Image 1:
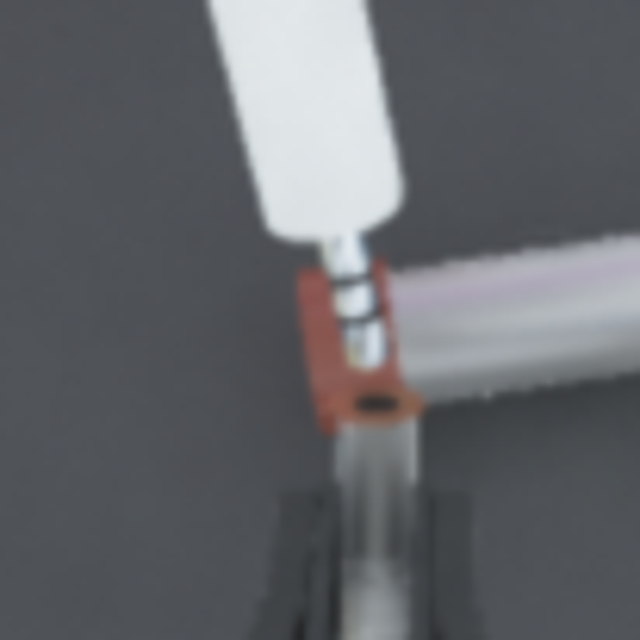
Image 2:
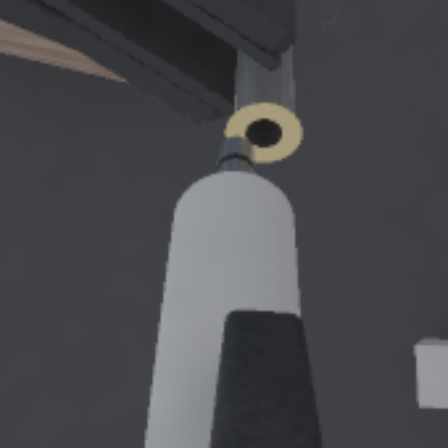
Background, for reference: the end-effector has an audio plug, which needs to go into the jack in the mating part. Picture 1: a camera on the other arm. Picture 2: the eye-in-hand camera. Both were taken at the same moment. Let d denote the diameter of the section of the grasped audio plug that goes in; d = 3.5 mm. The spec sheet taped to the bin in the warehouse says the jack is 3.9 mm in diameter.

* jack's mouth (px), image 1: [376, 404]
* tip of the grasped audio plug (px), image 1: [370, 360]
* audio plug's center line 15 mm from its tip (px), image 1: [331, 193]
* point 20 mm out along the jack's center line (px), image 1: [374, 172]
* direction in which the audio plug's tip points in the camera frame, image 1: [0.19, 0.78, 0.60]
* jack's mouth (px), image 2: [263, 133]
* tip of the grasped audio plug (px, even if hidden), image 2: [236, 149]
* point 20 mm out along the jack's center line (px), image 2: [262, 273]
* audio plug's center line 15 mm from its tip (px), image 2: [233, 230]
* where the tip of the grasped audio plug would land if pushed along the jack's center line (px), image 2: [238, 113]
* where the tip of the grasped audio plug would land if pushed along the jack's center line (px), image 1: [371, 424]
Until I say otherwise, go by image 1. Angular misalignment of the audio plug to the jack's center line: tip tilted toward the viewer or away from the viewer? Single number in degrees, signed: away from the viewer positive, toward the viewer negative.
7
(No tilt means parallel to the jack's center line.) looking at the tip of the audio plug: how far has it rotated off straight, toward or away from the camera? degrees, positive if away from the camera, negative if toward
+7°
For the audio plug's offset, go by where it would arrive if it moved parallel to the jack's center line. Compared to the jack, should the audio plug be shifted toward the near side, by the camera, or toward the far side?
Toward the far side, 3.7 mm.
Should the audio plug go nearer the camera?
No
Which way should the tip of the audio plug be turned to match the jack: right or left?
Left
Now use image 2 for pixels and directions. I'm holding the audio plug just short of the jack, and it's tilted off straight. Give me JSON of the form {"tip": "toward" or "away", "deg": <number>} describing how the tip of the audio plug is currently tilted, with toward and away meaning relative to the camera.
{"tip": "away", "deg": 13}
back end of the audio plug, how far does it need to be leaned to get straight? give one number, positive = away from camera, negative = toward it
+13°
